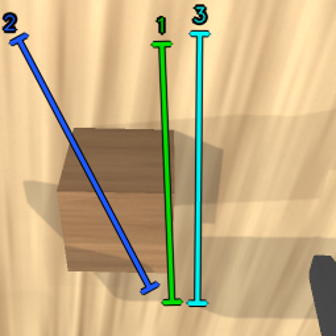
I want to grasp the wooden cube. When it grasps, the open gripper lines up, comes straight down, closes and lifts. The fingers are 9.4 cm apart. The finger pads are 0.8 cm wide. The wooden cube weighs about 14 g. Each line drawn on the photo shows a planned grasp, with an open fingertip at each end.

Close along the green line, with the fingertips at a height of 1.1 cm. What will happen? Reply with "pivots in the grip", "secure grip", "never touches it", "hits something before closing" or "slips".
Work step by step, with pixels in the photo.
Open fingertips: (161, 44) and (172, 302)
Way in: clear.
The fingers overlap it by 1.7 cm from their tips.
Width at the pads: 2.8 cm
Once gripped, the pads press on it head-on.
Weight: about 14 g
Center of mass: (121, 199), 1.3 cm horizontally from the middle of where it's gripped
The pads can hold that.
Answer: secure grip
